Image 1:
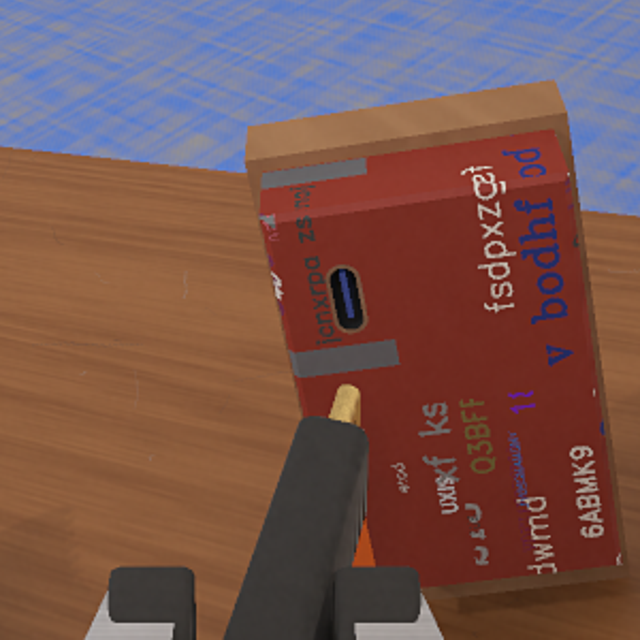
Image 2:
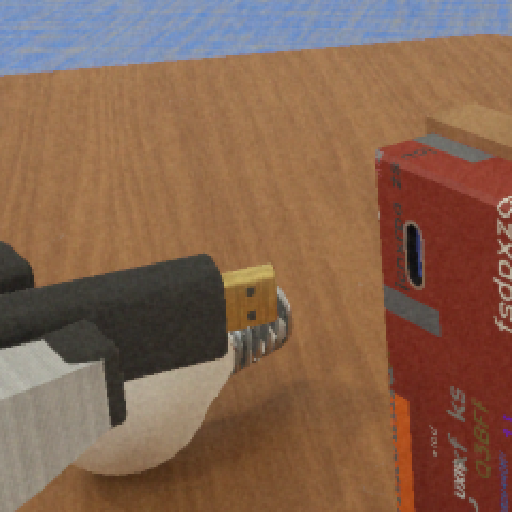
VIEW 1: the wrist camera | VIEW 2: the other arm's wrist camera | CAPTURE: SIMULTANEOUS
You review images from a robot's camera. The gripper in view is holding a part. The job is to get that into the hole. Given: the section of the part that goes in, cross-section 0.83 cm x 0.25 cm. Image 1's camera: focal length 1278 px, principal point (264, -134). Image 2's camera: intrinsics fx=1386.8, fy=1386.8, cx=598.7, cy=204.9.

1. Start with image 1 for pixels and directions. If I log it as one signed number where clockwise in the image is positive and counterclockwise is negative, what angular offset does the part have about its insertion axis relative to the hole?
11°
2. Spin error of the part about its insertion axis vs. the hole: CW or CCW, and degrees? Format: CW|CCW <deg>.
CW 11
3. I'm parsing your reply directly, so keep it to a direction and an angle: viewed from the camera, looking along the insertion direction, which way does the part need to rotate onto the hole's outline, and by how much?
counterclockwise 11°
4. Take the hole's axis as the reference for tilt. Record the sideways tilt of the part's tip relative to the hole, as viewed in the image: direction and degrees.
Right, 14°
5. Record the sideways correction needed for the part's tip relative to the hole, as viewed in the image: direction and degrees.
Left, 14°
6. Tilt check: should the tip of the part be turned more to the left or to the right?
left
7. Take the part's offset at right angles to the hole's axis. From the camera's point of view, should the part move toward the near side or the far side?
Toward the far side.
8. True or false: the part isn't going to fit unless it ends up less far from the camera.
False
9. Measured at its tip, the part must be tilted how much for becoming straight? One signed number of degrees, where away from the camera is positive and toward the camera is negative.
+2°
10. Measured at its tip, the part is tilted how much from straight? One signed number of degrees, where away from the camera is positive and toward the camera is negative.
-2°
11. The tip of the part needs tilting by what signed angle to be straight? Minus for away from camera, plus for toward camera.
-2°
